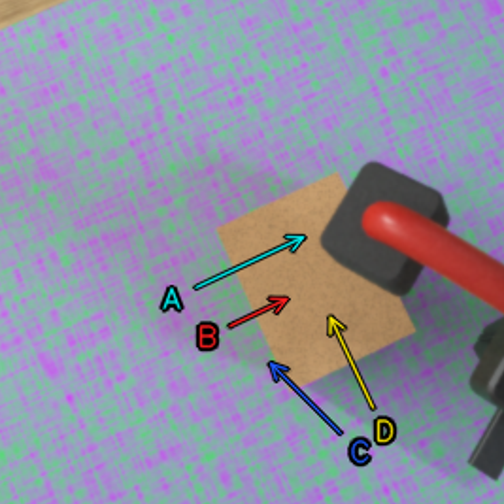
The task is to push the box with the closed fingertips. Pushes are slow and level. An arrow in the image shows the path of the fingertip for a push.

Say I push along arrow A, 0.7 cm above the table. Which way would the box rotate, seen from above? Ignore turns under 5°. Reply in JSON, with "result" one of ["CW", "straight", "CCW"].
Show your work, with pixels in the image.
The push goes from (195, 287) to (303, 237).
In the image, it goes mostly right.
The center of mass is at (313, 282).
The push's line passes above the center of mass.
Pushing right, above the center of mass, turns it clockwise.
Answer: {"result": "CW"}
